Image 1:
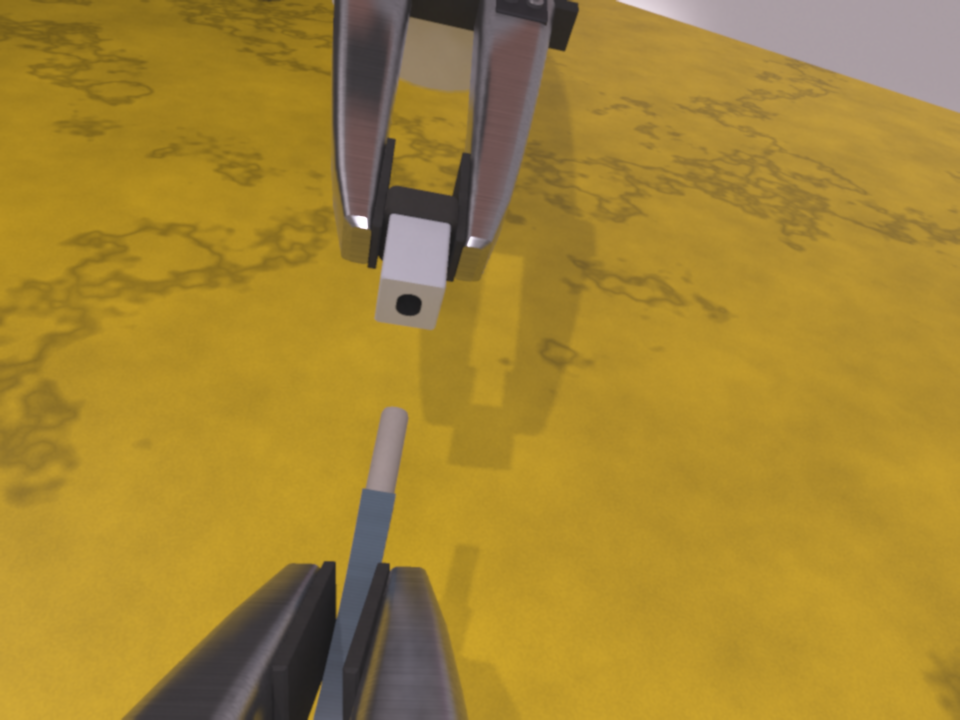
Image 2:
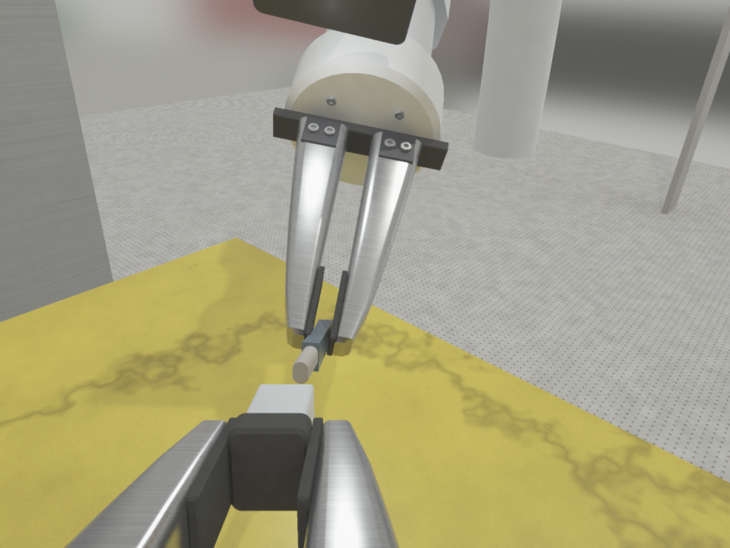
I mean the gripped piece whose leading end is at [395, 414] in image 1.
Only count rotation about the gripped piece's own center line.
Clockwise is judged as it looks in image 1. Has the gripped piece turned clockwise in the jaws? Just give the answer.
Yes
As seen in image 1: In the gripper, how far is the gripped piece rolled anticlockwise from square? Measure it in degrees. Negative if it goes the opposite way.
-8
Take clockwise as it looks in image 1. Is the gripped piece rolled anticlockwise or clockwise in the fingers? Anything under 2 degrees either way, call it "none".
Clockwise
